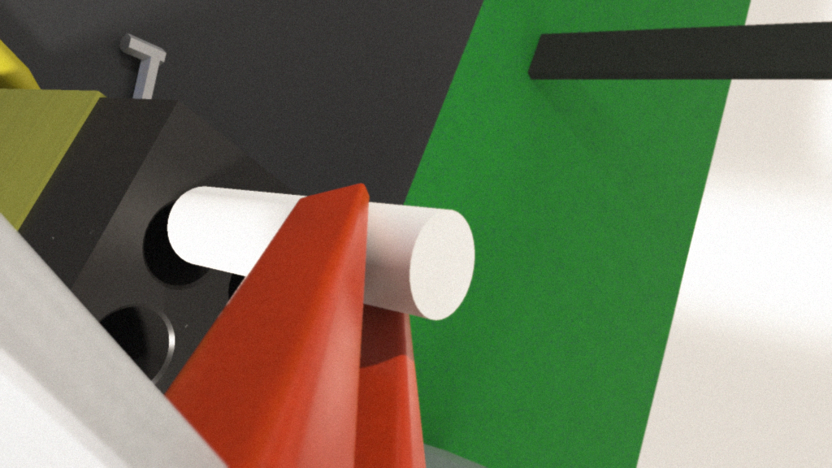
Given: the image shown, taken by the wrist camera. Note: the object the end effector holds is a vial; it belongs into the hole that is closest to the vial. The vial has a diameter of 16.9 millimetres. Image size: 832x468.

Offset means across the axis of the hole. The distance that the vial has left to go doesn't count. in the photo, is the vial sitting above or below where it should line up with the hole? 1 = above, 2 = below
1
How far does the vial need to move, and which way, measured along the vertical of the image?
4.6 mm toward the bottom
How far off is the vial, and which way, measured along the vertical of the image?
4.6 mm toward the top
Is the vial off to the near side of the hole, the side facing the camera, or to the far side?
far
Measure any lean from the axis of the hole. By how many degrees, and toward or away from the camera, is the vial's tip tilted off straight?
3.5 degrees, away from the camera.
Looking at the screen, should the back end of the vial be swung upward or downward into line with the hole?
downward
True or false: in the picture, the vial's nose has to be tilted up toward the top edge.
True
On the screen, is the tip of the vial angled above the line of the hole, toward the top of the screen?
No
